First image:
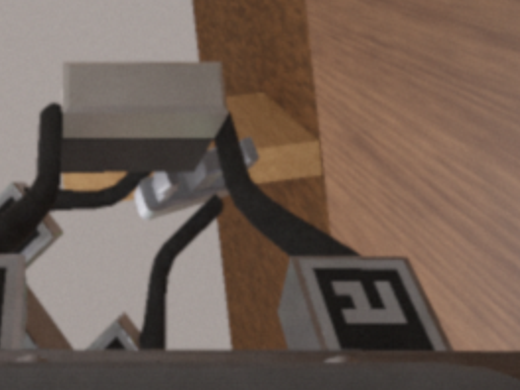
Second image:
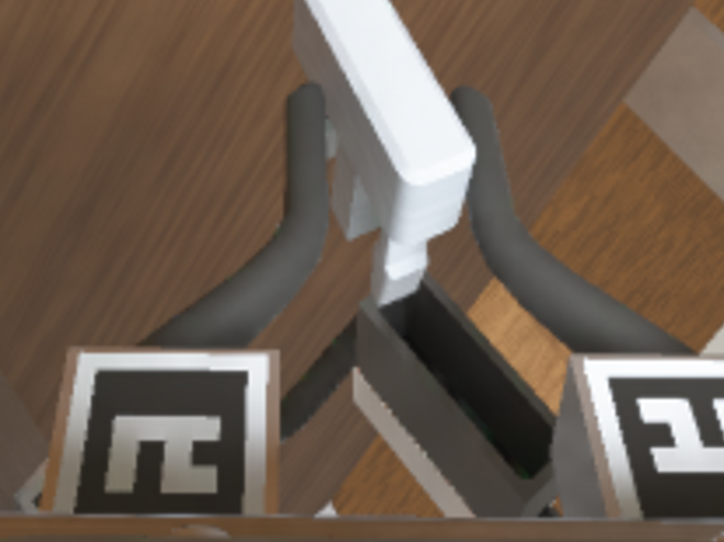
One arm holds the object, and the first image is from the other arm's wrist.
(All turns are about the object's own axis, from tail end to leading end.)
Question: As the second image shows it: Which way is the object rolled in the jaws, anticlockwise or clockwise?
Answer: anticlockwise
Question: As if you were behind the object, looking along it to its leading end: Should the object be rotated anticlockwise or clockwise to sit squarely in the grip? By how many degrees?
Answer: 24° clockwise
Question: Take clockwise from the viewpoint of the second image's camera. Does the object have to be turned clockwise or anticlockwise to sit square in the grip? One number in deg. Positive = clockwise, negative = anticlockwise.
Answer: 24
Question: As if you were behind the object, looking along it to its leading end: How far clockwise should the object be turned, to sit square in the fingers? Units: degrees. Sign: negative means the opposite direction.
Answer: 24
